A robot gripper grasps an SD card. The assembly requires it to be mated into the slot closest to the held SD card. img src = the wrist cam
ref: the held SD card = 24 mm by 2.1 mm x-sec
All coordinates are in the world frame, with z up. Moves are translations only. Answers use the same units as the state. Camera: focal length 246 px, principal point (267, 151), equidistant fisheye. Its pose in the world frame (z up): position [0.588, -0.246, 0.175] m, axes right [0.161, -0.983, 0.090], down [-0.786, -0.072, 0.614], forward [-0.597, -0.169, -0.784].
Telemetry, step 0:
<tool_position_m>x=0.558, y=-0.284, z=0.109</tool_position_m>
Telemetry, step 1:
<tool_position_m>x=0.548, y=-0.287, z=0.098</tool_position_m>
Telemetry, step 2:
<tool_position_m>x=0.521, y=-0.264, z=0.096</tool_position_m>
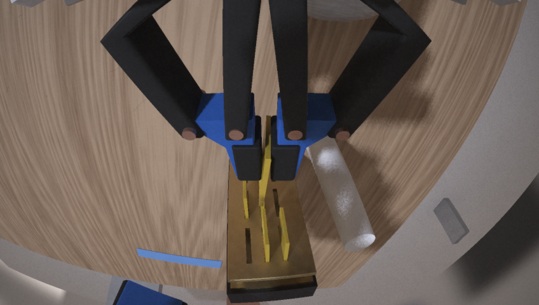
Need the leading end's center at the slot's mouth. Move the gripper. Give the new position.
x=0.475, y=-0.262, z=0.102
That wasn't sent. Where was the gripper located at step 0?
x=0.558, y=-0.284, z=0.109
